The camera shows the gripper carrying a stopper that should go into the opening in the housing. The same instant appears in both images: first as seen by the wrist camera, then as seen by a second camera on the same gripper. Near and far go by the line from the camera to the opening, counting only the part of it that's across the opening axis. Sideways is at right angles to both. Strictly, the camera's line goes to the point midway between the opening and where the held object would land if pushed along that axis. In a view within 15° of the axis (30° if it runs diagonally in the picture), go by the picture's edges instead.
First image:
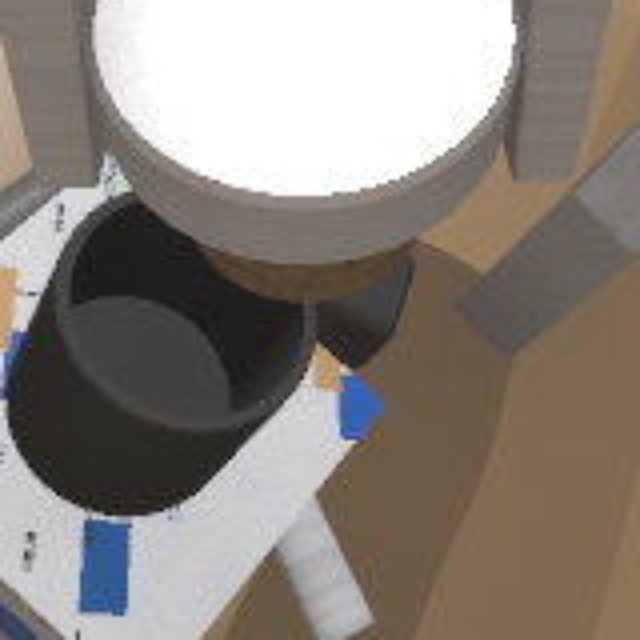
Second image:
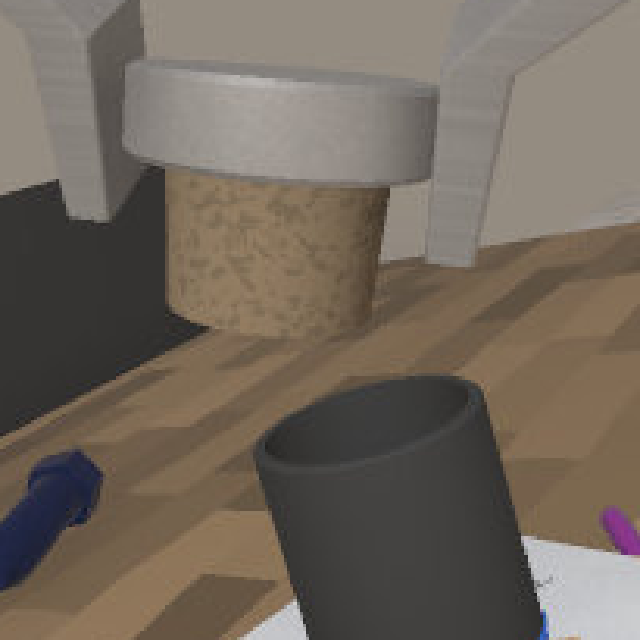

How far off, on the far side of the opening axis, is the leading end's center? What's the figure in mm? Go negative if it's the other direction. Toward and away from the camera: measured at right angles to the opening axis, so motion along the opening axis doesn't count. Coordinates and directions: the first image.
9.1
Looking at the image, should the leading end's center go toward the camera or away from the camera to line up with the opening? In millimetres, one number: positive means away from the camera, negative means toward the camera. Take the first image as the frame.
-9.1
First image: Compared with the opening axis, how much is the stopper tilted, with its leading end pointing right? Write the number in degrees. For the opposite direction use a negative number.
19
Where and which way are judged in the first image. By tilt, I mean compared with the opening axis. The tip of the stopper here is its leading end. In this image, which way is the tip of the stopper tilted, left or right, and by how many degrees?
Right, 19 degrees
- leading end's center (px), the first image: [305, 194]
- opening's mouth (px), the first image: [191, 301]
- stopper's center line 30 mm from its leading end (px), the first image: [304, 40]
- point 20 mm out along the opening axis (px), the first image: [238, 231]
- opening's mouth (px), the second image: [365, 418]
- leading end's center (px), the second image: [268, 305]
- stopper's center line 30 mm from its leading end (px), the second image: [285, 97]
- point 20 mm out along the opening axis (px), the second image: [330, 293]
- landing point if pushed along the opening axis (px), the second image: [308, 442]
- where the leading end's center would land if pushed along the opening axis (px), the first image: [249, 271]
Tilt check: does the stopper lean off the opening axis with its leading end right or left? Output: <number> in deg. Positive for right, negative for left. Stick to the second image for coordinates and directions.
-20
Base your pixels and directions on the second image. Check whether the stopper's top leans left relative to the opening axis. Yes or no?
no
